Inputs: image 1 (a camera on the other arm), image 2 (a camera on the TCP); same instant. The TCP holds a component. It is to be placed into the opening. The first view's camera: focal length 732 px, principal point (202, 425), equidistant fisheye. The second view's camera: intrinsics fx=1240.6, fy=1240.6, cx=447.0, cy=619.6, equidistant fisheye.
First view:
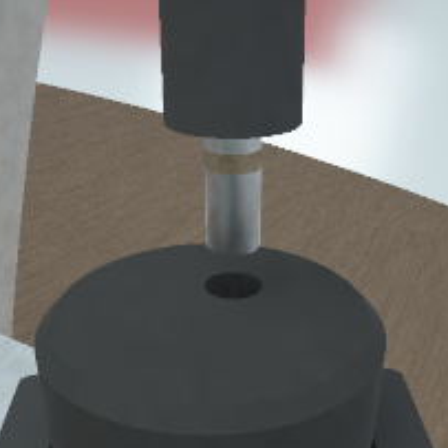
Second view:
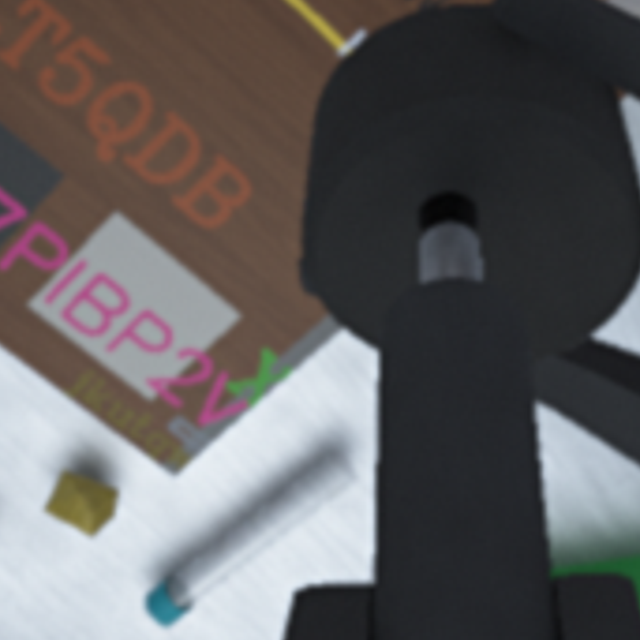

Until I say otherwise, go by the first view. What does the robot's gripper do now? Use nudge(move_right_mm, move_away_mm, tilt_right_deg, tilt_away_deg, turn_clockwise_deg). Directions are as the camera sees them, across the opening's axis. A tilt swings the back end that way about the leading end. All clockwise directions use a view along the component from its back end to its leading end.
nudge(0.0, 0.0, 0, 0, 0)
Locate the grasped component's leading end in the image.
(233, 245)
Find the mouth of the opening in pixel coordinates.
(233, 285)
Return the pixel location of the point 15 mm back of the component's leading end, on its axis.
(232, 105)
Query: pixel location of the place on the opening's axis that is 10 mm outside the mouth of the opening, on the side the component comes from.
(233, 198)
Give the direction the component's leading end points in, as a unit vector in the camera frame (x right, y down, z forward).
[0.02, 0.78, 0.62]
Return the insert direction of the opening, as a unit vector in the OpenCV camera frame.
[0.02, 0.78, 0.62]
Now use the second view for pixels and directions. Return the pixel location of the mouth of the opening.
(448, 217)
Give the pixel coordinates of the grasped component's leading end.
(449, 245)
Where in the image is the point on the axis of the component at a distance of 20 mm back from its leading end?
(455, 386)
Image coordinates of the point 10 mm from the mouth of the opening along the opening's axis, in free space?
(451, 278)
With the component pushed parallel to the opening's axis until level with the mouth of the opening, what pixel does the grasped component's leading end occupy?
(448, 217)
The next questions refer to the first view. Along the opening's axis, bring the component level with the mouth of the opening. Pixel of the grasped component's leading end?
(233, 285)
